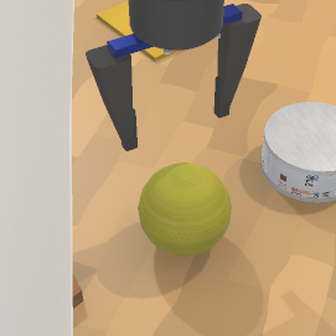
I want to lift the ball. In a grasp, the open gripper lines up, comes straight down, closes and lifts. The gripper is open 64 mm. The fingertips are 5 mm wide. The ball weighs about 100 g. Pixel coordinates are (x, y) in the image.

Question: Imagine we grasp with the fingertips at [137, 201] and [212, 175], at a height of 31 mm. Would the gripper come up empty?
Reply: Yes
